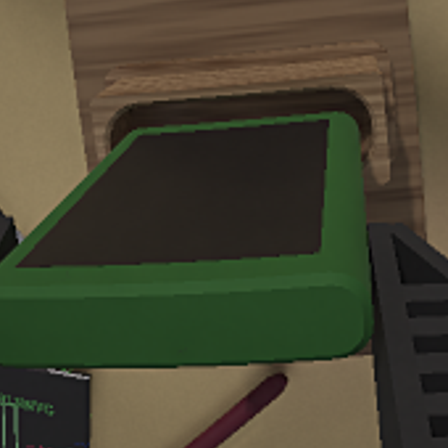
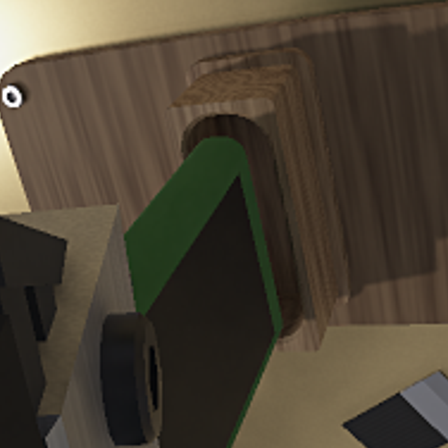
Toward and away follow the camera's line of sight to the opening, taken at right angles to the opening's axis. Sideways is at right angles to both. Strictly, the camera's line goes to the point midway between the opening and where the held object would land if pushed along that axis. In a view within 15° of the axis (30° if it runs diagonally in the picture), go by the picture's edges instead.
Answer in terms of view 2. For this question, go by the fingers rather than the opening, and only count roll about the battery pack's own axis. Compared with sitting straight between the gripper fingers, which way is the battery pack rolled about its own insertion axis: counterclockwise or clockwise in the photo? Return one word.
counterclockwise

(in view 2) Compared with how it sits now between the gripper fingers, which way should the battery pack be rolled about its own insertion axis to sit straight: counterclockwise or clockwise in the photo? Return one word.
clockwise

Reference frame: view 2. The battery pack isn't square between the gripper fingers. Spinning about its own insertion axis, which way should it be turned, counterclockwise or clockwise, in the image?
clockwise
